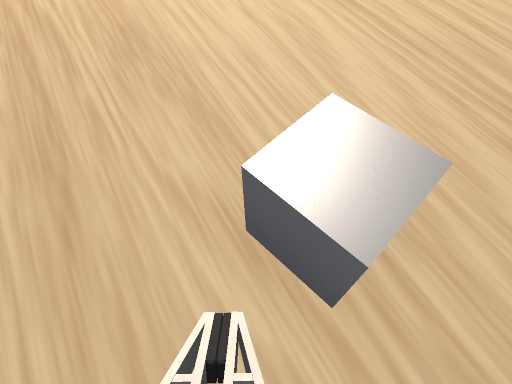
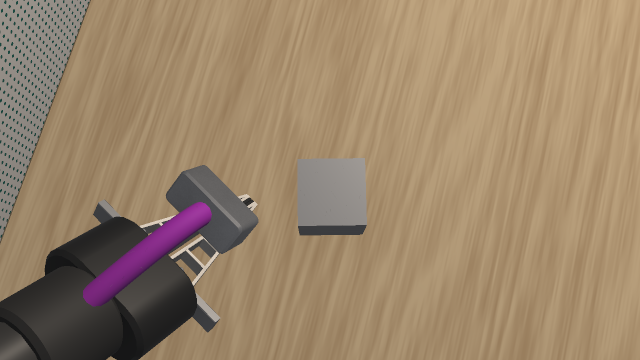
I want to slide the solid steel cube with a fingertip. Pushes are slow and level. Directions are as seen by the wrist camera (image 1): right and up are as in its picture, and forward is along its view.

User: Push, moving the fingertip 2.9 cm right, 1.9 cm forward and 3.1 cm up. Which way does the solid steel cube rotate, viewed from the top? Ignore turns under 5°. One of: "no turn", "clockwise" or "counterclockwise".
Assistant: no turn

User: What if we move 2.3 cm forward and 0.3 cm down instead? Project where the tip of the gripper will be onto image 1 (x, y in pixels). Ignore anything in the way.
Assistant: [229, 305]

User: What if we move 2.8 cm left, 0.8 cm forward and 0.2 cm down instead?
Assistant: [141, 317]

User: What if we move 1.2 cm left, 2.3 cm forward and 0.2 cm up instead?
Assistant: [198, 290]

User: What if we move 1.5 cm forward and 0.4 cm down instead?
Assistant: [228, 314]

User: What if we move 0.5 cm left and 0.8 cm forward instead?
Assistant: [212, 311]
